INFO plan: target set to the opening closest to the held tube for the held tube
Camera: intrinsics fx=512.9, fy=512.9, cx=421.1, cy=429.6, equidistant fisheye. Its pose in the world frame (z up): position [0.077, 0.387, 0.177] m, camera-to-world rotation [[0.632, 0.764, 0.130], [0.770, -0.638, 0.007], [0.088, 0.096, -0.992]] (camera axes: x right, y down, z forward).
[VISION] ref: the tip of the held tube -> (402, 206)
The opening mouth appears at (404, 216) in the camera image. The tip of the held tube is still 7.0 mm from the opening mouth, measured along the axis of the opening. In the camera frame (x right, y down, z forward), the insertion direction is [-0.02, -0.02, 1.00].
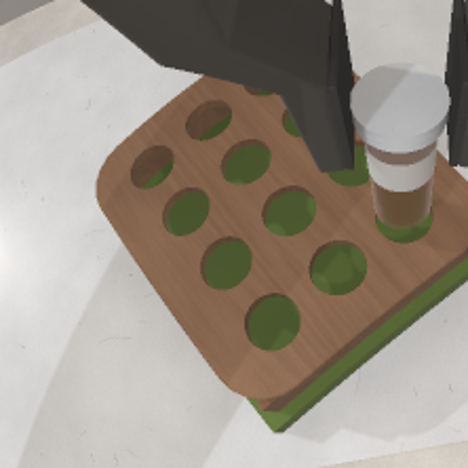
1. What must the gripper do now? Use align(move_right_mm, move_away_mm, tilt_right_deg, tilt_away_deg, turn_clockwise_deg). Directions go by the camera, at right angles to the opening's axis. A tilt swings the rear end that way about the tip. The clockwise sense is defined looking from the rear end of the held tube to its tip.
align(0.3, -0.3, 0, 0, 0)

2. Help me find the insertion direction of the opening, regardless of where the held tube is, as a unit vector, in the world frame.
[0.10, 0.00, -0.99]

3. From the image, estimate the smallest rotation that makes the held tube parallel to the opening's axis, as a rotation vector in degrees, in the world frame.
[0, 0, 0]

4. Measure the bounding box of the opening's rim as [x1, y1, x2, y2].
[375, 191, 433, 243]

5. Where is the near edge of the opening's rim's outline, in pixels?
(404, 243)

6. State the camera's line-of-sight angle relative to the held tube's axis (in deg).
24

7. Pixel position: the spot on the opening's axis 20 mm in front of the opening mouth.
(403, 186)

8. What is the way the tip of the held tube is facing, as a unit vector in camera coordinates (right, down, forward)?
[-0.02, -0.02, 1.00]

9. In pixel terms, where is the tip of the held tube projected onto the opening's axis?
(403, 207)

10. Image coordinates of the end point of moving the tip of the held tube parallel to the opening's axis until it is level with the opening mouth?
(402, 215)
